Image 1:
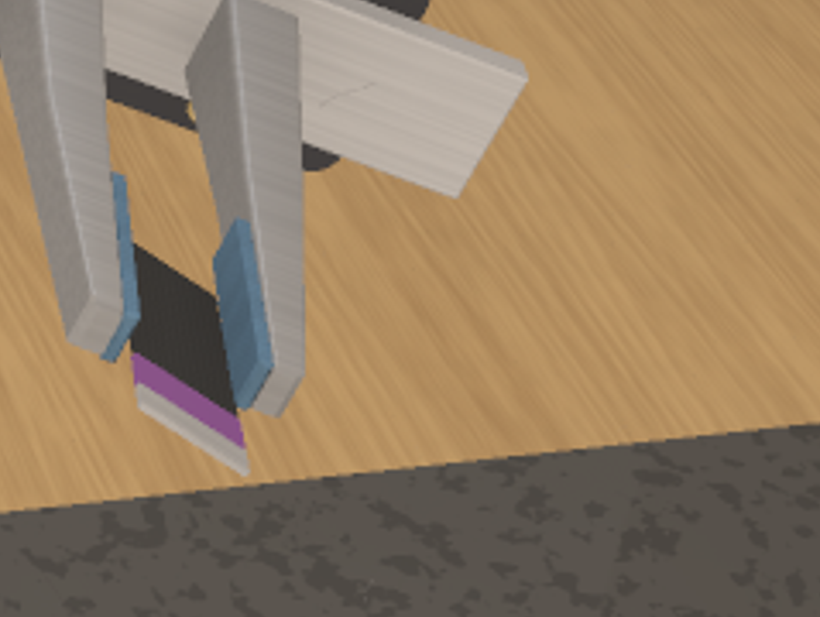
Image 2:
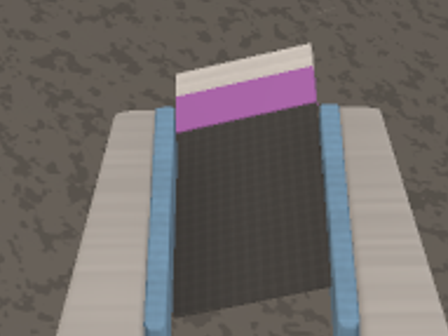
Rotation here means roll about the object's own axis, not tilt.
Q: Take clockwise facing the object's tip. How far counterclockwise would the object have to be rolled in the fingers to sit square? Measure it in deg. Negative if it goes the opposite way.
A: 14.5
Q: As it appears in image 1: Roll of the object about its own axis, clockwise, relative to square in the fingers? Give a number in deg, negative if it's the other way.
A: 14.5
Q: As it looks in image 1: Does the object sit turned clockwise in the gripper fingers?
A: yes
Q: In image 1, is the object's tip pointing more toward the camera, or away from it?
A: toward
